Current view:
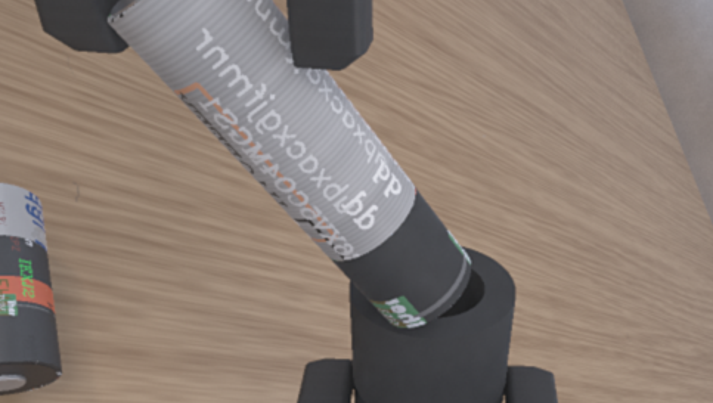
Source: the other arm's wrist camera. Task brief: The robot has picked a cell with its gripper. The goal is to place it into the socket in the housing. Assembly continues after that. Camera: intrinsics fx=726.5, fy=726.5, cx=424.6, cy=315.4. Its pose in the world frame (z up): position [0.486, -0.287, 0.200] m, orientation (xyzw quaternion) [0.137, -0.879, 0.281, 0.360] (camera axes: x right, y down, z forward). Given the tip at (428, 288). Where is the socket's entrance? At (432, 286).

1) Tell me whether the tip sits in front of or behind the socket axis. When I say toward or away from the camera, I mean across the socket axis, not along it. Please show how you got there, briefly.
Tip at (428, 288), socket at (432, 286)
Gap along the axis ≈ 3.9 mm
Pushed straight in, it lands at (427, 310)
Its miss has a component of 24.8 px toward the viewer
Scale that way ≈ 4.01 px/mm
Offset = 24.8 / 4.01 = 6.2 mm
=> In front

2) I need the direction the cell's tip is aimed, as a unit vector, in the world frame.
[-0.97, 0.11, -0.21]

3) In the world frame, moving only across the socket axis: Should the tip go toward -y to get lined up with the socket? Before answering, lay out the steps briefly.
Move to the right ≈ 0.7 mm, along [-0.72, -0.01, 0.70]
Move away from the viewer ≈ 6.2 mm, along [-0.19, -0.96, -0.21]
y: 0.7 × -0.01 + 6.2 × -0.96 = -6.0 mm
=> Yes

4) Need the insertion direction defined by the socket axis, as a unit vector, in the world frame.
[-0.67, 0.28, -0.68]

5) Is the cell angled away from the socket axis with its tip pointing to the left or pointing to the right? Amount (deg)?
Right, 33°

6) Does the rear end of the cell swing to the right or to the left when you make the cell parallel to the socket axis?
Right

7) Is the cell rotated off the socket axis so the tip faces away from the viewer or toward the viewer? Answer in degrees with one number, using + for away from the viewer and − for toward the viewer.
+8

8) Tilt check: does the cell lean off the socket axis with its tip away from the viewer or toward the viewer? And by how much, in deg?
Away, 8°

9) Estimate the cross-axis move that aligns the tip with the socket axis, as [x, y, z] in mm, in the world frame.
[-1.7, -5.9, -0.8]

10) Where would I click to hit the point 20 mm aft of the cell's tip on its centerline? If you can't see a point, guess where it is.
(341, 186)

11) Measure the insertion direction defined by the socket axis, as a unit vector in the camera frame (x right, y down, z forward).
[-0.03, 0.79, 0.61]

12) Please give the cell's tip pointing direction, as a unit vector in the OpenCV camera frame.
[0.53, 0.60, 0.59]
